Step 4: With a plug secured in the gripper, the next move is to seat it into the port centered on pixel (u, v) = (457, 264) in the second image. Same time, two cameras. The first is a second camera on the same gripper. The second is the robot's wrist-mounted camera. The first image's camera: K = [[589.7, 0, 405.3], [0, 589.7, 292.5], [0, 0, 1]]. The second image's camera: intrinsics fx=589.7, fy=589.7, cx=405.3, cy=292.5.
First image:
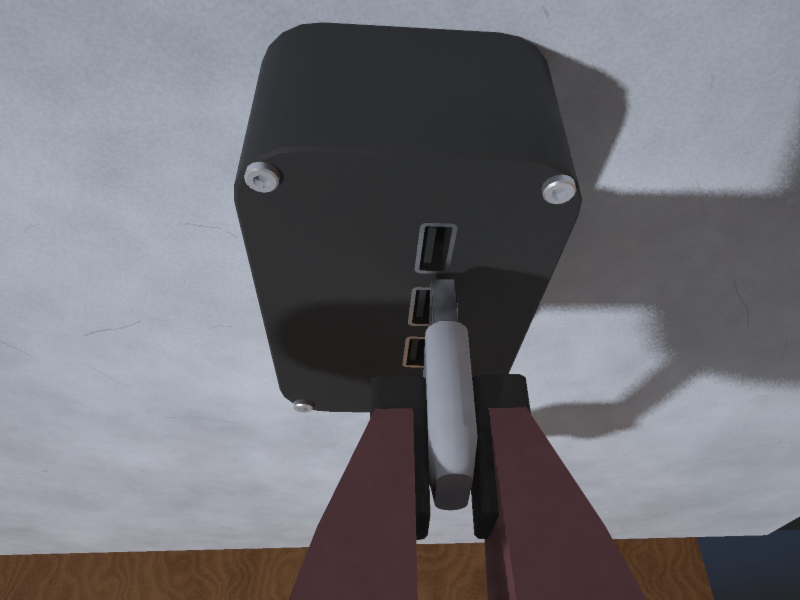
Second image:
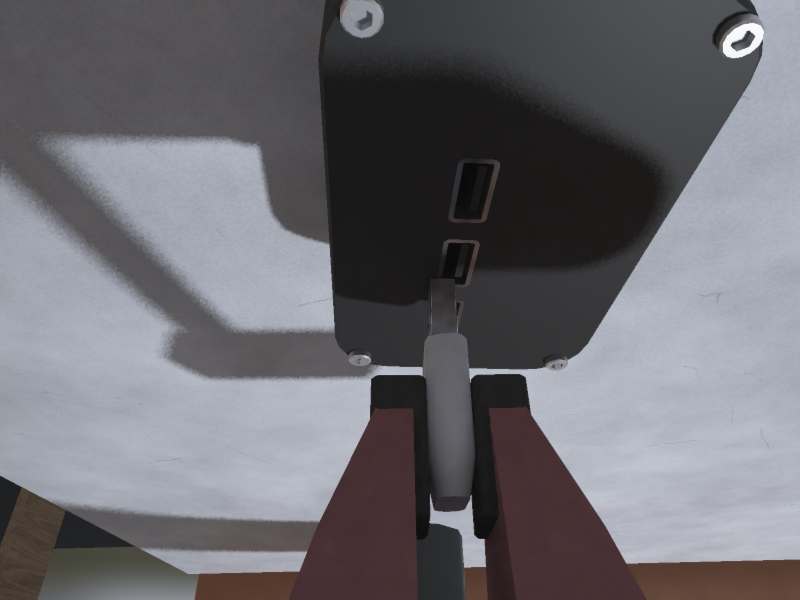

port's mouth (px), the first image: [425, 307]
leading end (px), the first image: [441, 300]
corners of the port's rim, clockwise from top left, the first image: [416, 289], [440, 290], [434, 324], [411, 323]
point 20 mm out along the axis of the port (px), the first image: [428, 398]
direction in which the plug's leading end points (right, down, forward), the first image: [0.00, -0.75, 0.66]
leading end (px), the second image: [440, 294]
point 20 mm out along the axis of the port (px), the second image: [464, 361]
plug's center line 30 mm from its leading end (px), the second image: [448, 454]
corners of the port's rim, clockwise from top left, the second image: [448, 242], [475, 243], [465, 284], [440, 283]
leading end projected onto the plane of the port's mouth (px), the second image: [440, 284]
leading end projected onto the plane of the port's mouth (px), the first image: [441, 289]

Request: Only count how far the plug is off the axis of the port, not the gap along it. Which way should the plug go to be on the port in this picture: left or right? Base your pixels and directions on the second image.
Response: right

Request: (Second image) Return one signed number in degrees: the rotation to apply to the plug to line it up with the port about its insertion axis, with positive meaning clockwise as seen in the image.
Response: 4

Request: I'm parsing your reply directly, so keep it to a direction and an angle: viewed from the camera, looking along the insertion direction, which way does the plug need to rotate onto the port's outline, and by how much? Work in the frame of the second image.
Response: clockwise 4°

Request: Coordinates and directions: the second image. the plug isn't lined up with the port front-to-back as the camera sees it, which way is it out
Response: back, away from the camera

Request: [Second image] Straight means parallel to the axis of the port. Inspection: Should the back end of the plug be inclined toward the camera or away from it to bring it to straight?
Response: The back end should be inclined 6° toward the camera.

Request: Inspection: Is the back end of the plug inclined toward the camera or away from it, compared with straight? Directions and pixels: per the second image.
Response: The back end is inclined 6° away from the camera.
